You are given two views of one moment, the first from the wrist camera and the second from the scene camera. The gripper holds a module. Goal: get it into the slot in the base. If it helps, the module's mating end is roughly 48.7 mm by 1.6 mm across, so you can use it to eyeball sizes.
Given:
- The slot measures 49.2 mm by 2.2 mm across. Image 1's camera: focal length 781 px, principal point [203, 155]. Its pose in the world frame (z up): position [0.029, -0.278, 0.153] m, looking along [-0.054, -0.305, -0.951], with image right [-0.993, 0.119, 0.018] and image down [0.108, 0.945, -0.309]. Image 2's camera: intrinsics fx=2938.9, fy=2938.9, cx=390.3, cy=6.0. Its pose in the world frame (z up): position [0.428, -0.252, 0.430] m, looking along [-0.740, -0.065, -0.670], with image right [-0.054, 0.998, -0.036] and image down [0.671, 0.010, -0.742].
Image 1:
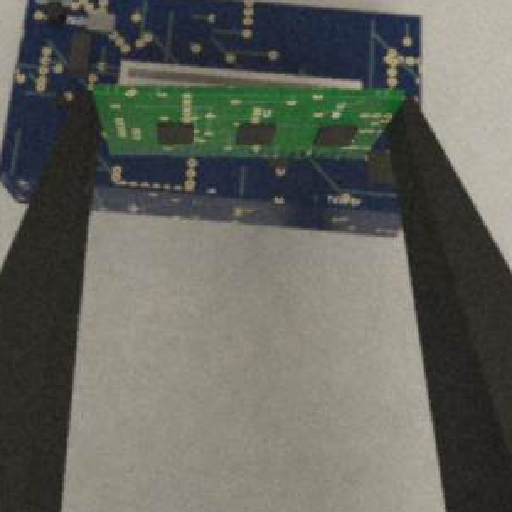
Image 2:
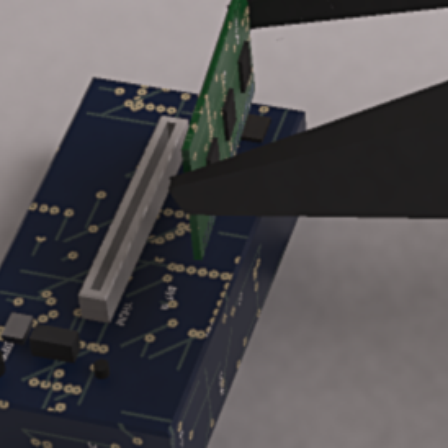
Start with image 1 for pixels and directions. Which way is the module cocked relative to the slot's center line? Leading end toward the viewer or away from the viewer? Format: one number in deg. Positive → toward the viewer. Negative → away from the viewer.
0

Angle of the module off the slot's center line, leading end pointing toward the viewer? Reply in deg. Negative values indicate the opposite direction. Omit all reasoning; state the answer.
0

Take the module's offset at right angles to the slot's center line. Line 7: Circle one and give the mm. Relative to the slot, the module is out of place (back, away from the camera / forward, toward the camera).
Forward, toward the camera, 20.7 mm

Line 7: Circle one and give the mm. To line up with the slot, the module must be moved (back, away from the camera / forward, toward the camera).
Back, away from the camera, 20.7 mm

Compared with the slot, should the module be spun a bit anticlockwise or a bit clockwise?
clockwise

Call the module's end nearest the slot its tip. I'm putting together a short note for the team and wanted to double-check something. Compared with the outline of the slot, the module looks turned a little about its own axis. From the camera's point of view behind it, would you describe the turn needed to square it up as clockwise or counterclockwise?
Clockwise

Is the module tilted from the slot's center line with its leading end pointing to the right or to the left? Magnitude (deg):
0°
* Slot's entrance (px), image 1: [240, 82]
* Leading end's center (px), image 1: [237, 153]
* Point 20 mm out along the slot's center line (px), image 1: [246, 41]
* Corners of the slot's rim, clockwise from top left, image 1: [128, 68], [353, 87], [352, 97], [127, 77]
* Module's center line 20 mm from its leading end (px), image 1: [244, 116]
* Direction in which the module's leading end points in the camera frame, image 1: [-0.02, 0.31, 0.95]
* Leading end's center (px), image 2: [225, 173]
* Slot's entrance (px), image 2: [134, 203]
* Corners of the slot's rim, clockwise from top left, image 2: [167, 121], [176, 123], [100, 291], [90, 289]
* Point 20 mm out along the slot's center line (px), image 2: [125, 134]
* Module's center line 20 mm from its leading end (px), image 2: [218, 101]
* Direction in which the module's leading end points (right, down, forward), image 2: [0.04, 0.74, 0.67]
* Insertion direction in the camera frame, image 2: [0.04, 0.74, 0.67]
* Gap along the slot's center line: 13.7 mm
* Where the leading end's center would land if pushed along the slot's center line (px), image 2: [230, 220]
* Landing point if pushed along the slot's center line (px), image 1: [233, 173]
